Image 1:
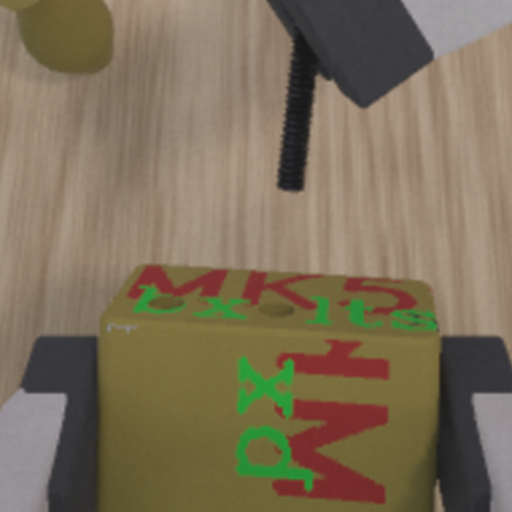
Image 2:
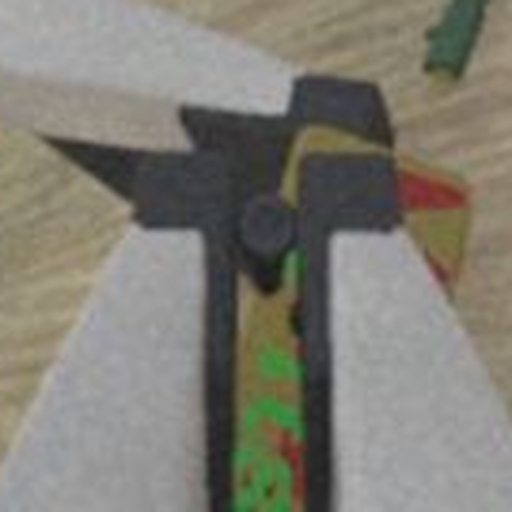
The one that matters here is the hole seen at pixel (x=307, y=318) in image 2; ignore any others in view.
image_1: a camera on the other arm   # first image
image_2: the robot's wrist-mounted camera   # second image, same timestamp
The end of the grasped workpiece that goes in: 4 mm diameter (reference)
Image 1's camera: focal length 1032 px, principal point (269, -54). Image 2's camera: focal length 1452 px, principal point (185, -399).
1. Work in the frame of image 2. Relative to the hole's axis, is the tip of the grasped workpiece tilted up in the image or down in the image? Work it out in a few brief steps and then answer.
Tip at (267, 279)
30 mm back along its center line: (266, 225)
If it were straight, that would be at (287, 203)
The difference has a component of 21.6 px down in the image
At about 10.76 px/mm, that's 21.6 / 10.76 = 2.0 mm
Its rear end leans asin(2.0 / 30) = 4° that way, so its tip points up in the image
So: Up
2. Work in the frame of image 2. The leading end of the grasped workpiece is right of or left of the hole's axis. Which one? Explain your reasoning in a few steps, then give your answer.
Tip at (267, 279), hole at (307, 318)
Gap along the axis ≈ 18.4 mm
Pushed straight in, it lands at (257, 316)
Its miss has a component of 49.5 px left
Scale that way ≈ 8.05 px/mm
Offset = 49.5 / 8.05 = 6.1 mm
So: Left
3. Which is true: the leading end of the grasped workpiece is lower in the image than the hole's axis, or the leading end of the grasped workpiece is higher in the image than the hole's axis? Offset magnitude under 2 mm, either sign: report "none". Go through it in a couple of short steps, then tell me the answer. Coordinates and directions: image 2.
Tip at (267, 279), hole at (307, 318)
Gap along the axis ≈ 18.4 mm
Pushed straight in, it lands at (257, 316)
Its miss has a component of 2.0 px up in the image
Scale that way ≈ 8.8 px/mm
Offset = 2.0 / 8.8 = 0.2 mm
So: none
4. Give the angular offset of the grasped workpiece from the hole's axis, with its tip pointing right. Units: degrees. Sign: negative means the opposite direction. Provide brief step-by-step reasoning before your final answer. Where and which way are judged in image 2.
Tip at (267, 279)
30 mm back along its center line: (266, 225)
If it were straight, that would be at (287, 203)
The difference has a component of 20.8 px left
At about 10.25 px/mm, that's 20.8 / 10.25 = 2.0 mm
Its rear end leans asin(2.0 / 30) = 4° that way, so its tip points right
So: 4
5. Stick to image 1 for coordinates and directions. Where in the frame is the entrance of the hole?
(276, 309)
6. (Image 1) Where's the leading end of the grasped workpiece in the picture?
(290, 188)
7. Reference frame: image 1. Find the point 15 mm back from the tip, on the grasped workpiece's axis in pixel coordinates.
(302, 76)
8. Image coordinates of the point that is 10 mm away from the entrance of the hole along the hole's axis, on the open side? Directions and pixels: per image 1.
(278, 237)
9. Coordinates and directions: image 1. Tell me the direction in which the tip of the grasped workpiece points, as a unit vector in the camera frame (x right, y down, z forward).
[-0.11, 0.99, 0.06]
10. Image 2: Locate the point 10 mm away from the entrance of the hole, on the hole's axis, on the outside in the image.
(314, 299)
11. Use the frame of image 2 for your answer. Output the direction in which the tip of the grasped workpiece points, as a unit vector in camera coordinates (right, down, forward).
[0.05, 0.56, 0.83]
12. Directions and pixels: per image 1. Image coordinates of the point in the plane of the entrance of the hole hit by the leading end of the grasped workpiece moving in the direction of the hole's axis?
(286, 326)
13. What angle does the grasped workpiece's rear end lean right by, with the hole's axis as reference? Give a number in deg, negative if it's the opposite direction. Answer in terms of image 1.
5
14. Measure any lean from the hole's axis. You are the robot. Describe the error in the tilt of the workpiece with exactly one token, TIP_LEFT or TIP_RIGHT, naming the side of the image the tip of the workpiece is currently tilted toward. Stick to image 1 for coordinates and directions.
TIP_LEFT
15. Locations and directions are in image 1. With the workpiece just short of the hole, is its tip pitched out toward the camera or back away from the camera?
Back away from the camera
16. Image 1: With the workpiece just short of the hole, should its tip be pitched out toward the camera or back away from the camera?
Out toward the camera
